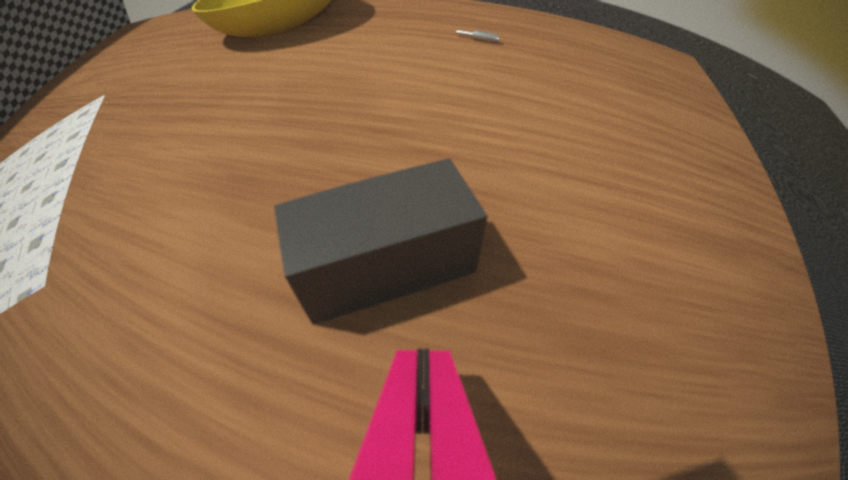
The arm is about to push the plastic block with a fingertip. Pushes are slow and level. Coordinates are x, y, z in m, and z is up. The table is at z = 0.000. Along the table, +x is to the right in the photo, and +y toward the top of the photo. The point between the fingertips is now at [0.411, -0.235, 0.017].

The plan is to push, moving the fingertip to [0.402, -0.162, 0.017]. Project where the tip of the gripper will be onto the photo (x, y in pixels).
[404, 204]

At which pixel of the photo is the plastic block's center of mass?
[380, 241]

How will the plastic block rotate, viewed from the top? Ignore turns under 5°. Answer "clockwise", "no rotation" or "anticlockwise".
anticlockwise

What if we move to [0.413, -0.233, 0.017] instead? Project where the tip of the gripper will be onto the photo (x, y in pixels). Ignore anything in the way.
[428, 356]

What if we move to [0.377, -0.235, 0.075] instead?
[270, 270]

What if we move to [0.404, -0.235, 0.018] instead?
[403, 361]

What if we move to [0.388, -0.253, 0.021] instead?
[350, 407]

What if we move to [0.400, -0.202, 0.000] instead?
[397, 301]

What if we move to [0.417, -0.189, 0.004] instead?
[437, 270]
